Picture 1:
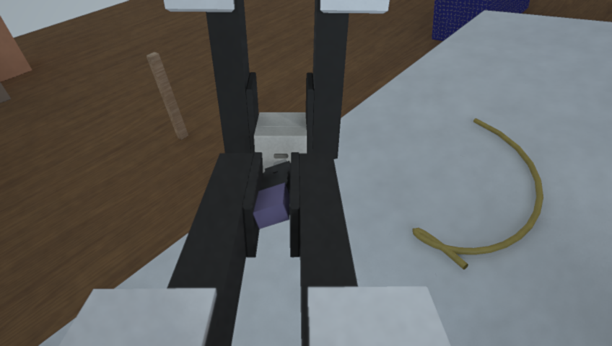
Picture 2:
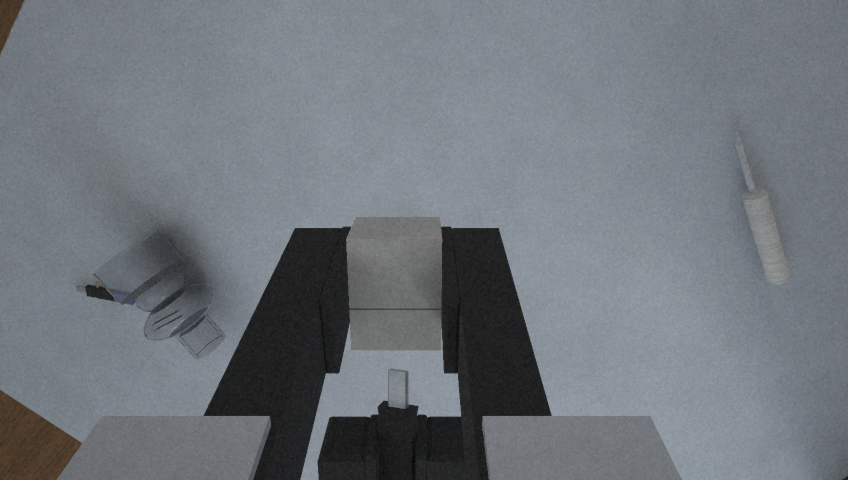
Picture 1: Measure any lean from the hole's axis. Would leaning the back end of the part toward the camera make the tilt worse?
Yes
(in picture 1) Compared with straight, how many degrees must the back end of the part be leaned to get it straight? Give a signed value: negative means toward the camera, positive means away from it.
+10°
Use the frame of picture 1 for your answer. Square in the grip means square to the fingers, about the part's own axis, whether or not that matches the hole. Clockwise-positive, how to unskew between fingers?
+19°
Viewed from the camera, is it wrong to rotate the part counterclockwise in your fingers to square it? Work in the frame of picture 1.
Yes
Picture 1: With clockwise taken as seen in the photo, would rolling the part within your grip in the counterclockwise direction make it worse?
Yes
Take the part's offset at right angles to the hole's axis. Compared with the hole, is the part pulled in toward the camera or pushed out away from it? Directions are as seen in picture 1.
Pulled in
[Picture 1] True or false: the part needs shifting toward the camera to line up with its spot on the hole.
False
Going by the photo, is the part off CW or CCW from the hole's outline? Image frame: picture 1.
It's off 19° CCW.
